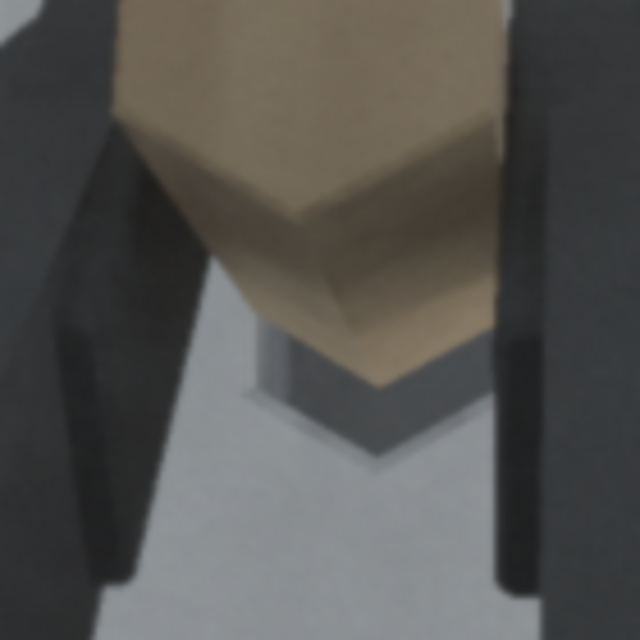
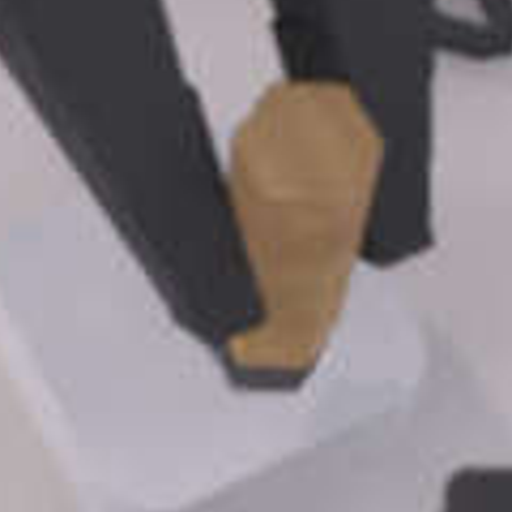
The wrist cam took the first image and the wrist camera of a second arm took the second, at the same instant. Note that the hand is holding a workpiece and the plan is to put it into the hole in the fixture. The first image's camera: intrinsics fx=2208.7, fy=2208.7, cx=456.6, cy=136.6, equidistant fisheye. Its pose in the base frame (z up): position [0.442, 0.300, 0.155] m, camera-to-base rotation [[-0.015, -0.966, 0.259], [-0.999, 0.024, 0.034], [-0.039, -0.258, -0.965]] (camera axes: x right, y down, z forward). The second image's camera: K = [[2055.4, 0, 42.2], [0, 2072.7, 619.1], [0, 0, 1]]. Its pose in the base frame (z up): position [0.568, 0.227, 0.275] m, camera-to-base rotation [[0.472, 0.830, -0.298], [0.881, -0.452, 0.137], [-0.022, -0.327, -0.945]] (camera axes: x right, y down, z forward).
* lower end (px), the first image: (384, 241)
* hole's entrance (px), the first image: (377, 314)
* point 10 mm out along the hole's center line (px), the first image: (364, 283)
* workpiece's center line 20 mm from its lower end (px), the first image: (354, 153)
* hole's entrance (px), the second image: (267, 336)
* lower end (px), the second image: (275, 316)
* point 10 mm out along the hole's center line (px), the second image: (274, 302)
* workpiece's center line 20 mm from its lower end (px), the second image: (289, 240)
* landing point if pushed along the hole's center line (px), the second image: (268, 353)
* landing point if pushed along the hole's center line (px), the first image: (396, 278)
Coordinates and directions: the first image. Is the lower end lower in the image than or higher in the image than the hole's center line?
higher
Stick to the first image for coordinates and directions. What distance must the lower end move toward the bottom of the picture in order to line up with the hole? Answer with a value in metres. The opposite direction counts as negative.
+0.0023
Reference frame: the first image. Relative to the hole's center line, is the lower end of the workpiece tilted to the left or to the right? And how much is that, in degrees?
0°
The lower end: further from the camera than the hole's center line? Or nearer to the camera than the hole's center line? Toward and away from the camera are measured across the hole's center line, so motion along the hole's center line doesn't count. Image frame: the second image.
nearer
